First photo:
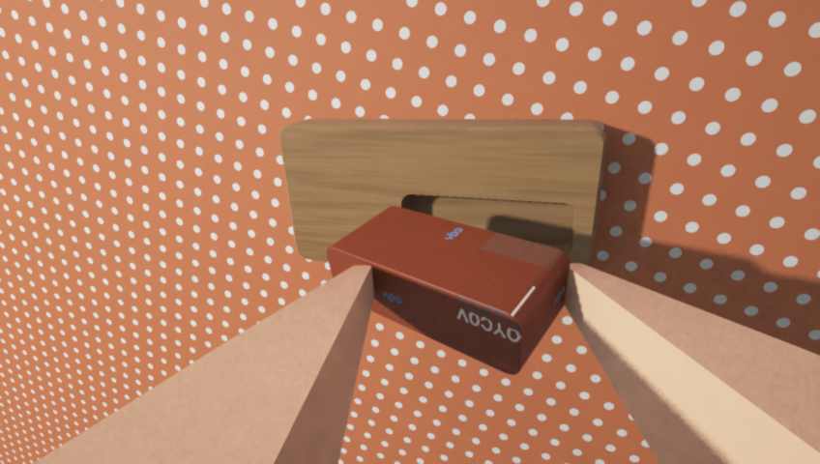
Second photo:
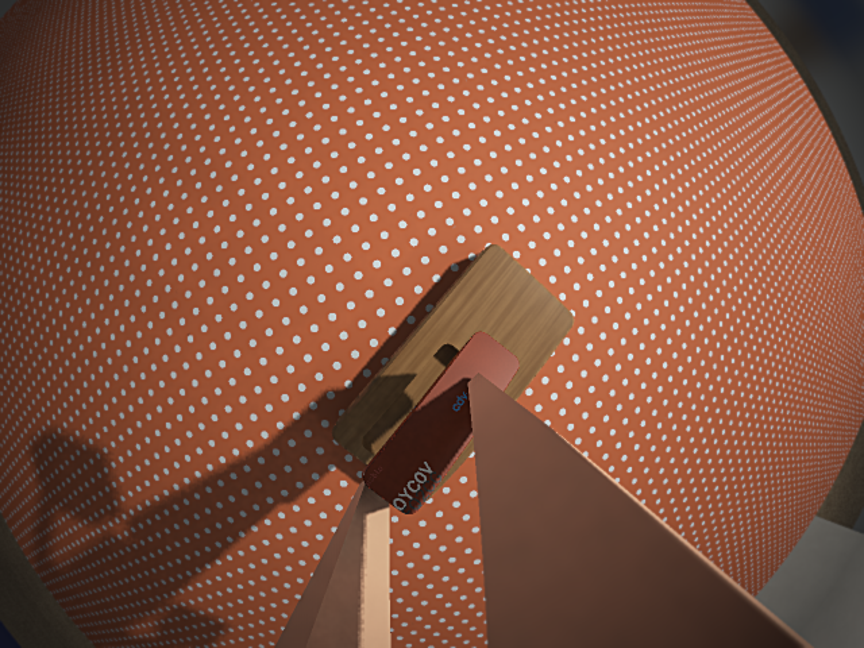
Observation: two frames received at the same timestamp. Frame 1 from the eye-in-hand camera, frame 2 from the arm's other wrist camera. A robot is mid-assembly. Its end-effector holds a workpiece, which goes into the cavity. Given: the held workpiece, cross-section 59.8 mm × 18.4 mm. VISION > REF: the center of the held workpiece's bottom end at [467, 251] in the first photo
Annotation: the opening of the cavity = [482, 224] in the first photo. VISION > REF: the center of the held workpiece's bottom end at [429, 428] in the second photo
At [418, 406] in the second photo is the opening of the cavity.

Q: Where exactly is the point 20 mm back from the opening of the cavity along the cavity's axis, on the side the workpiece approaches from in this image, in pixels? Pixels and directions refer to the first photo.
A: [472, 247]
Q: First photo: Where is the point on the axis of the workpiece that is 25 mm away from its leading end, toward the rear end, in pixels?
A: [416, 299]
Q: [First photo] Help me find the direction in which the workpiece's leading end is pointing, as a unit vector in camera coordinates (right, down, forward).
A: [0.61, -0.46, 0.64]
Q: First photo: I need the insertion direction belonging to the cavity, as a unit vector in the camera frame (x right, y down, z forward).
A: [0.31, -0.38, 0.87]
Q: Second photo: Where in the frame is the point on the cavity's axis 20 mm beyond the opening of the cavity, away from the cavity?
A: [422, 417]
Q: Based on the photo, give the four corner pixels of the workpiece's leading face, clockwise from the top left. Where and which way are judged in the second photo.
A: [456, 353], [493, 382], [399, 508], [357, 476]
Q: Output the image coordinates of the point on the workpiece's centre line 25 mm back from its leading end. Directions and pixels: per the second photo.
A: [446, 419]
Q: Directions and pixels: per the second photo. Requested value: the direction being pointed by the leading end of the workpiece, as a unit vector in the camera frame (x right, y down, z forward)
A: [-0.19, 0.41, 0.89]
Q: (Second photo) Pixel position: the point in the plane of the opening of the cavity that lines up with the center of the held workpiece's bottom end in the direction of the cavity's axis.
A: [423, 410]
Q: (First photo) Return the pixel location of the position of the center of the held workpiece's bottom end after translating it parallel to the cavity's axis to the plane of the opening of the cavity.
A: [483, 217]
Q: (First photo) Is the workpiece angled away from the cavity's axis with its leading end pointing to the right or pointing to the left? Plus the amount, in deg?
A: Right, 16°
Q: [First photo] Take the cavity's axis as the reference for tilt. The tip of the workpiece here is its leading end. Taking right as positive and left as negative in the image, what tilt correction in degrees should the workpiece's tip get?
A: -16°
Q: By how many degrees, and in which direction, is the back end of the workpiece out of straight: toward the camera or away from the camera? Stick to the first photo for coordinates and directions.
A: 17°, away from the camera
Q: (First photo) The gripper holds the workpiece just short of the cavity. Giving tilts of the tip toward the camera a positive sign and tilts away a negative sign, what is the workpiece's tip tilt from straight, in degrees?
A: +17°
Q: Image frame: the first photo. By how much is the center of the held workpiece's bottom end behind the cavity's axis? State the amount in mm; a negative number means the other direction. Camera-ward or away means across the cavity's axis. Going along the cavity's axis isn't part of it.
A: -2.5
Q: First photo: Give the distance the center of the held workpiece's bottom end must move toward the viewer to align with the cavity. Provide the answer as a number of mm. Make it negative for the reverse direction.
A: -2.5
